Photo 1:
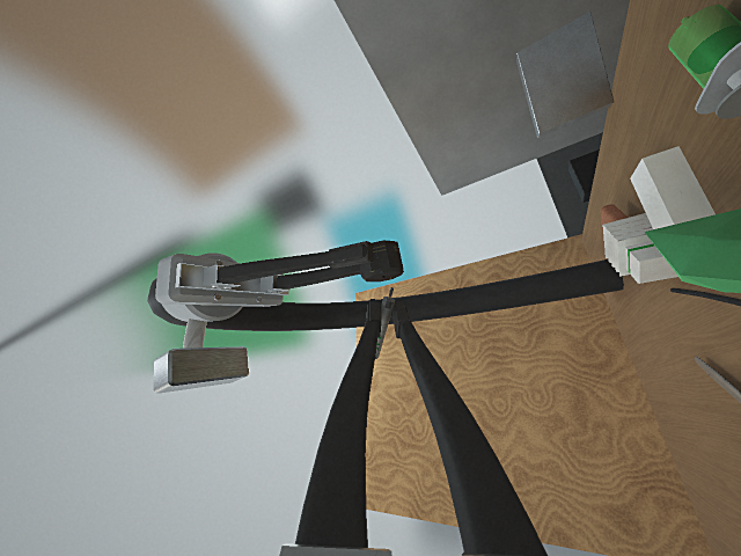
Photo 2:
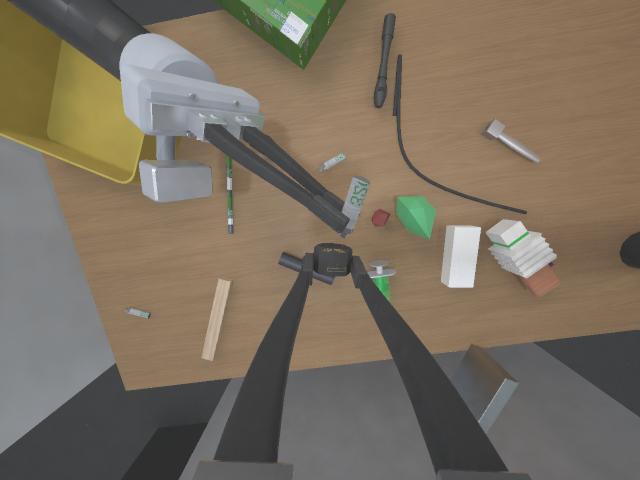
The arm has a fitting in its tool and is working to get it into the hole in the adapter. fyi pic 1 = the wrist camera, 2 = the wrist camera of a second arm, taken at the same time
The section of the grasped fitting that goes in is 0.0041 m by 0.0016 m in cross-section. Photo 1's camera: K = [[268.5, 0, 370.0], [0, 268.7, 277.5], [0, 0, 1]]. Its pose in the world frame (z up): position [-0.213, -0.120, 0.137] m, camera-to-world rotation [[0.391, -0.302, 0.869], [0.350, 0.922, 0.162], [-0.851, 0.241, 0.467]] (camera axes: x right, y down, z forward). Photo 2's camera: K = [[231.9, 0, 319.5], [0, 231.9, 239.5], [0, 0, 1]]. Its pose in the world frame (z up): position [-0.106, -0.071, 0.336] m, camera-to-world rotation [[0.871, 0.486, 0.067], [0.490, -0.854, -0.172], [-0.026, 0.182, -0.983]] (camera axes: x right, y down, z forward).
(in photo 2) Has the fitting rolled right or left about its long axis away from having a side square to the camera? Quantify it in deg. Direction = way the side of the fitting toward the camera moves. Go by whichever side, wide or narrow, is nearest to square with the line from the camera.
Unclear from this view: somewhere between 67 degrees left and 2 degrees right. I'd look again from closer, or from another side.
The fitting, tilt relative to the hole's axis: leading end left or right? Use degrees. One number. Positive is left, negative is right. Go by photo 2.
+10
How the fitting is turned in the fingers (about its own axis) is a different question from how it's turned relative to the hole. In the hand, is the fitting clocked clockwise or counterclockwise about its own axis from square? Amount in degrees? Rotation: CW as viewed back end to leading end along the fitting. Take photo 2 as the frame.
Unclear from this view: somewhere between 6 degrees clockwise and 31 degrees counterclockwise. I'd look again from closer, or from another side.
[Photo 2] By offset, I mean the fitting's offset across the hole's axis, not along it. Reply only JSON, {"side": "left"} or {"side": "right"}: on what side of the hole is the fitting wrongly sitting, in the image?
{"side": "right"}
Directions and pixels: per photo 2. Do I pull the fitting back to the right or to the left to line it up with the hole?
left
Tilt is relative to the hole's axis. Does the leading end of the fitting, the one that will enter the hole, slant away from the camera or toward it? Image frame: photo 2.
away
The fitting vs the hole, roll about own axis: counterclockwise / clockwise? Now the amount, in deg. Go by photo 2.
Unclear from this view: somewhere between 41 degrees clockwise and 4 degrees clockwise. A closer look or another angle would help.
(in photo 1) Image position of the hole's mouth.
[384, 276]
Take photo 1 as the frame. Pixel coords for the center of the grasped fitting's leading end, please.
[392, 288]
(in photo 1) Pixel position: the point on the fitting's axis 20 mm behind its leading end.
[382, 322]
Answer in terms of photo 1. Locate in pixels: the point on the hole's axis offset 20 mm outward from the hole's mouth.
[391, 314]
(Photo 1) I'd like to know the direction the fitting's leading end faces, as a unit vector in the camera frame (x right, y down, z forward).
[0.25, -0.95, -0.17]
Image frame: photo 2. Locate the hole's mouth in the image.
[332, 245]
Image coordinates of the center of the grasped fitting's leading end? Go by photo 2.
[342, 236]
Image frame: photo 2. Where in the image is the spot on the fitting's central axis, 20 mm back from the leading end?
[351, 210]
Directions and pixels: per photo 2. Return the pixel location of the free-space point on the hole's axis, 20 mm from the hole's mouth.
[335, 213]
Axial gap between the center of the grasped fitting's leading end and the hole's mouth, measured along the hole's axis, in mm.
5.8 mm
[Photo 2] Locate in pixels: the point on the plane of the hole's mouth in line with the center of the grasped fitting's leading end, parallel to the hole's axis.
[341, 246]
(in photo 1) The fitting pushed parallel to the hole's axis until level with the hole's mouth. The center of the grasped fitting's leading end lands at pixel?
[390, 277]
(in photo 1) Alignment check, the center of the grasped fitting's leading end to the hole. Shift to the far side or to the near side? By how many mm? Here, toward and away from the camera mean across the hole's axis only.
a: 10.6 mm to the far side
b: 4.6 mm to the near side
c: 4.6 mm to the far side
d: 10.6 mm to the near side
b
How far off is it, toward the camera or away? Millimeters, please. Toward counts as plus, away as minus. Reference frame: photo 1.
-4.6 mm
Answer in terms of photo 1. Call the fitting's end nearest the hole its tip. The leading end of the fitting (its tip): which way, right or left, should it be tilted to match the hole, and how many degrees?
Left, 26°
